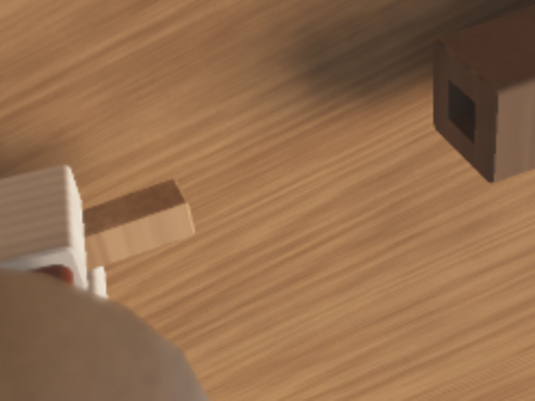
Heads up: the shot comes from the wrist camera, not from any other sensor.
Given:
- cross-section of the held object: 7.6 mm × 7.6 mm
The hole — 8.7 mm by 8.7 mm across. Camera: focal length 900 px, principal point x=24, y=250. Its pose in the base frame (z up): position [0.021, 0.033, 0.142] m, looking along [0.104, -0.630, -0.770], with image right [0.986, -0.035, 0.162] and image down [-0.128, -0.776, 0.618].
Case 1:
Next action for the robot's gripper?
It's lined up and straight, so slide it straight in.
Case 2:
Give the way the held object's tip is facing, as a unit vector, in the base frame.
[0.97, 0.26, 0.00]
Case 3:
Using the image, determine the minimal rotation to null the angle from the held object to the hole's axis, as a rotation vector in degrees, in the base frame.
[0, 0, 0]
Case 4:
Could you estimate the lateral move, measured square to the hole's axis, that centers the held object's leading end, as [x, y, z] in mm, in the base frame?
[0.0, 0.1, 0.3]
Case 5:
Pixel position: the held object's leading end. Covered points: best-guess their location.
x=185, y=205
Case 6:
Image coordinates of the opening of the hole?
x=461, y=111
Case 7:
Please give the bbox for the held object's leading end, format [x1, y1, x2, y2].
[177, 181, 194, 230]
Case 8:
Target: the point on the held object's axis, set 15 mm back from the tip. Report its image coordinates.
x=106, y=233
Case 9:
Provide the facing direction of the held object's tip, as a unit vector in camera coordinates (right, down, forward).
[0.94, -0.33, -0.06]
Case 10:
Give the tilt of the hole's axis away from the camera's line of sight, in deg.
67°
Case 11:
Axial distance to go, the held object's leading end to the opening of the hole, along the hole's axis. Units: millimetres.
50.6 mm
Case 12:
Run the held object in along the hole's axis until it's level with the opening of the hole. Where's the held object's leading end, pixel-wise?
x=460, y=111
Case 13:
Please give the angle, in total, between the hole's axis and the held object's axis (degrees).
0°
